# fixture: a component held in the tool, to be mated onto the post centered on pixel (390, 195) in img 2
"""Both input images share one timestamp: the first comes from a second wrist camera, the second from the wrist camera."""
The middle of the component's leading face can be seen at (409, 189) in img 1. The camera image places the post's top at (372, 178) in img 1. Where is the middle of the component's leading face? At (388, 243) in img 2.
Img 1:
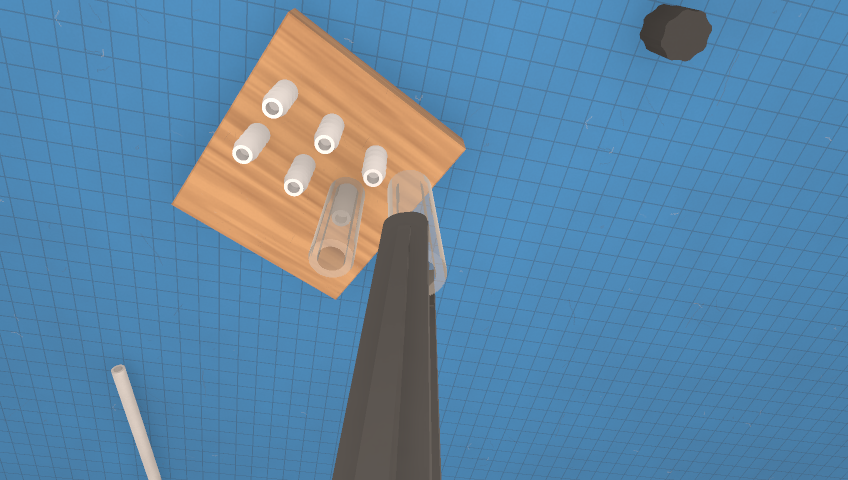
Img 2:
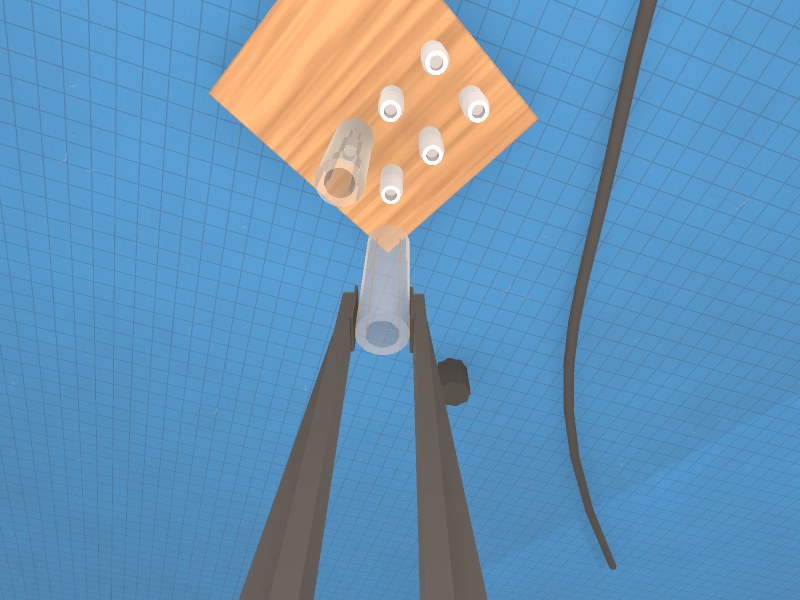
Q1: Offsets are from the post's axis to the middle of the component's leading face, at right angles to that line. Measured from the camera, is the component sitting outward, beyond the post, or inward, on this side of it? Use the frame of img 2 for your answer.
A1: Outward
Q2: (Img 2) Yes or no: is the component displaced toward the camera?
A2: No
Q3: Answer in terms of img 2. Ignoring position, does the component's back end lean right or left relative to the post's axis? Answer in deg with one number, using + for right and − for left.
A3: 0
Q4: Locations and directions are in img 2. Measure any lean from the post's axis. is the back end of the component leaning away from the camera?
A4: yes
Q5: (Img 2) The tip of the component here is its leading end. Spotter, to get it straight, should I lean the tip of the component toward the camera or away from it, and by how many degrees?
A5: Away from the camera, 2°
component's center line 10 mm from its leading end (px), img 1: (410, 203)
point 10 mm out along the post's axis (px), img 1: (371, 189)
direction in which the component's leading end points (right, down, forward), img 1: [-0.06, -0.50, 0.86]
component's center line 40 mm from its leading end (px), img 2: (383, 312)
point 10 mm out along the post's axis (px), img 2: (390, 205)
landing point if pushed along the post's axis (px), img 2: (389, 228)
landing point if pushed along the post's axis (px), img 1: (409, 175)
